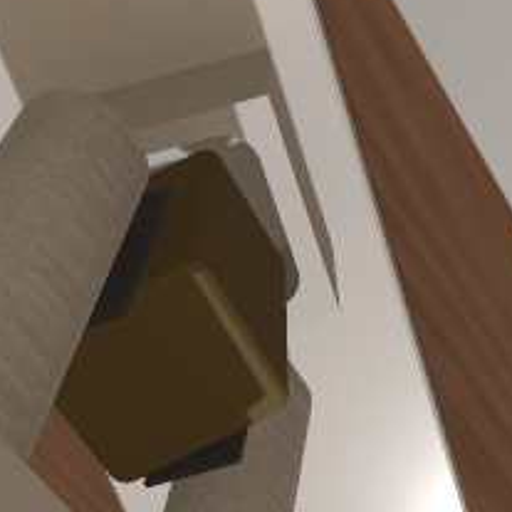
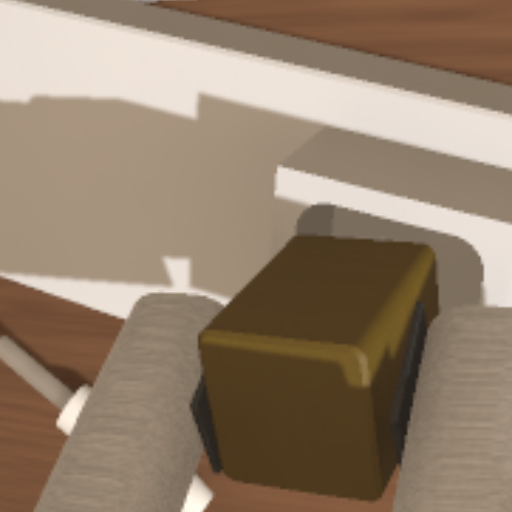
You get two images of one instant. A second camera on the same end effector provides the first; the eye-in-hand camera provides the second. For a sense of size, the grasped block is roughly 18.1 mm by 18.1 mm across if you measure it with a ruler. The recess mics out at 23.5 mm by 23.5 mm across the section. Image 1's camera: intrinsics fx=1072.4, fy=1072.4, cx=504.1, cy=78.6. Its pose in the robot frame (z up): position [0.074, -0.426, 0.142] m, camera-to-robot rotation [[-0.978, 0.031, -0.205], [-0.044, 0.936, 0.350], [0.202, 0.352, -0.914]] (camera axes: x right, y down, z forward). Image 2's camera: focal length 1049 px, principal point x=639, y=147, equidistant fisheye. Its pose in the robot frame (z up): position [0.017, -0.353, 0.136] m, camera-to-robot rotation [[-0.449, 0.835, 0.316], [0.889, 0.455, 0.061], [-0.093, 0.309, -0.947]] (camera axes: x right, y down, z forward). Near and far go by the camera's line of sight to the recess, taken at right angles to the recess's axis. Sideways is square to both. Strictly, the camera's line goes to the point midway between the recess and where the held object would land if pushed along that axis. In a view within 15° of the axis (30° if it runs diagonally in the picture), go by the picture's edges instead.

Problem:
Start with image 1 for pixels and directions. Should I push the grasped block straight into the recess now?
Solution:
Not yet. Turn the grasped block 11 degrees clockwise, as seen from its rear end. Then slide it straight in.
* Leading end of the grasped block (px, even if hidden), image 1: x=179, y=243
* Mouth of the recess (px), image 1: x=178, y=246
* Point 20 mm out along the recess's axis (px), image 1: x=162, y=348
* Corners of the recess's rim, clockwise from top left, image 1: x=35, y=186, x=248, y=126, x=308, y=300, x=111, y=359
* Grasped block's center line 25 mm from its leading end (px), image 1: x=158, y=378
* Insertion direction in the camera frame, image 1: [-0.20, -0.35, 0.91]
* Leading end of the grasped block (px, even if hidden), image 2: x=367, y=307
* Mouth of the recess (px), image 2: x=380, y=308
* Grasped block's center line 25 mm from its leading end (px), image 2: x=288, y=419
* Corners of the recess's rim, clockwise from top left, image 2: x=298, y=195, x=489, y=243, x=462, y=413, x=286, y=364
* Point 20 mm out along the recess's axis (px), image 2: x=322, y=393
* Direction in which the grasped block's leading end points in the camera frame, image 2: [0.09, -0.31, 0.95]
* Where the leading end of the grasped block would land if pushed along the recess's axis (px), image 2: x=372, y=301
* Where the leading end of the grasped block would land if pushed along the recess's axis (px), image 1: x=180, y=235
